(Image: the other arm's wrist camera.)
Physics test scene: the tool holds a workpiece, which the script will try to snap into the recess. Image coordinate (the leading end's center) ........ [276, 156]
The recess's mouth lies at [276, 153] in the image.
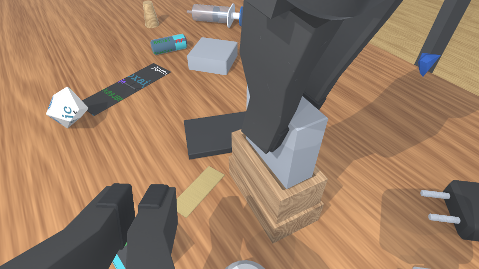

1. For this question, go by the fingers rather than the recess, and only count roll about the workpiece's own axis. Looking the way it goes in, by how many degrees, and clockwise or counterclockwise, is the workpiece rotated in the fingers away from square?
It's rotated 17.5° clockwise away from square.
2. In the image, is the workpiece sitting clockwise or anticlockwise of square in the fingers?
clockwise
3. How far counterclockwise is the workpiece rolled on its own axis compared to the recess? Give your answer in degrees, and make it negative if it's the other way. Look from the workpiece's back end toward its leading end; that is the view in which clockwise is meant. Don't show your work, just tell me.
1.6
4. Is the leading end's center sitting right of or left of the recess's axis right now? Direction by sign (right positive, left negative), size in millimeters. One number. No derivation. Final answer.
0.7
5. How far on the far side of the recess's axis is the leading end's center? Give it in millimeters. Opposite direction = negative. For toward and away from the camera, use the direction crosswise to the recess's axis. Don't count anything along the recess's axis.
-4.5
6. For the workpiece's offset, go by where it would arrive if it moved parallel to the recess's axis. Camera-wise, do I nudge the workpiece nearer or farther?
farther
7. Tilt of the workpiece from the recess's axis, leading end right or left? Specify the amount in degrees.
0.0 deg
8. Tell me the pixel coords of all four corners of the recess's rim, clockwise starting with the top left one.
[241, 134], [270, 123], [315, 175], [282, 190]
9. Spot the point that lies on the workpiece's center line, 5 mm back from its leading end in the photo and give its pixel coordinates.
[277, 151]
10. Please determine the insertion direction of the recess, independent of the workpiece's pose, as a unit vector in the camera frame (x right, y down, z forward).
[0.00, 0.71, 0.70]
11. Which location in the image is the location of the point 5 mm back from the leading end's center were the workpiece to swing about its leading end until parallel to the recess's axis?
[277, 151]
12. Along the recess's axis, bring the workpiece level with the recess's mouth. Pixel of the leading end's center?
[276, 159]
